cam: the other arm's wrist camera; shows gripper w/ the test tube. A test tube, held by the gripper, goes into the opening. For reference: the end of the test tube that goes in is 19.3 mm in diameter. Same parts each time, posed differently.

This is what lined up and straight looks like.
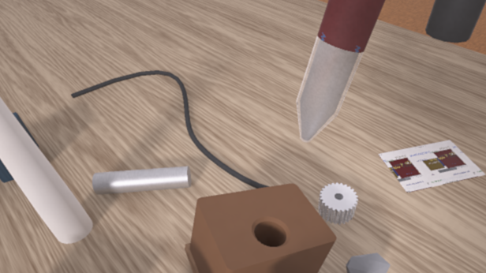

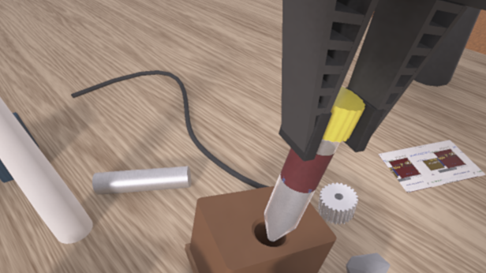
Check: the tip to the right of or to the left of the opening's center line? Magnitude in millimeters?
1.6 mm right
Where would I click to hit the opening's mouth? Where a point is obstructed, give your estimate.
(271, 231)

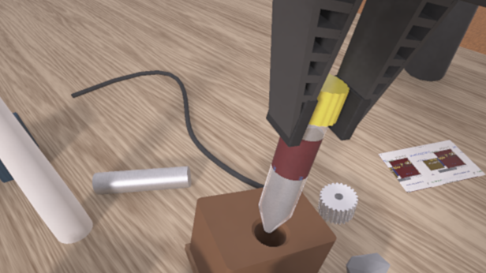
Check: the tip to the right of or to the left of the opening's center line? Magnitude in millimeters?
2.1 mm left
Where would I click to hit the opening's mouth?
(271, 231)

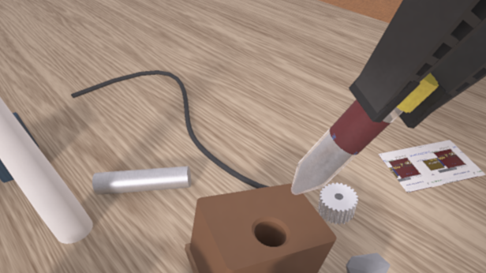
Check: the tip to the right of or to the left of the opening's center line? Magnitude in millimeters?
4.4 mm right
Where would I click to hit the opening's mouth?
(271, 231)

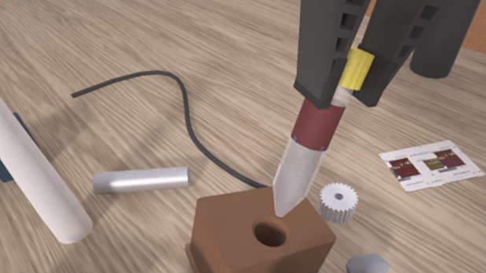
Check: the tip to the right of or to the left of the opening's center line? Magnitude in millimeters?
1.0 mm right
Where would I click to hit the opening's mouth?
(271, 231)

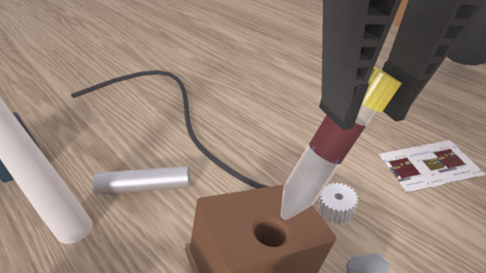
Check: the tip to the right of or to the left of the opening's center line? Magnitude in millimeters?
4.2 mm right
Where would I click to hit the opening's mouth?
(271, 231)

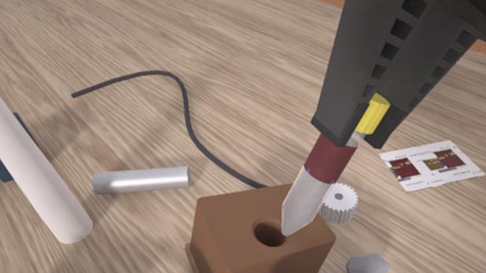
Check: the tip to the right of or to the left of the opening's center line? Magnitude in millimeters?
8.1 mm right
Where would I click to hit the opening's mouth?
(271, 231)

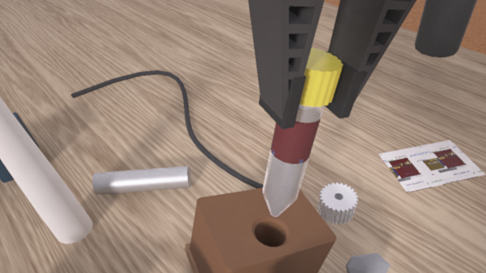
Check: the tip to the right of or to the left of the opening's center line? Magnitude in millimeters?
1.6 mm left
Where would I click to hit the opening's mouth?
(271, 231)
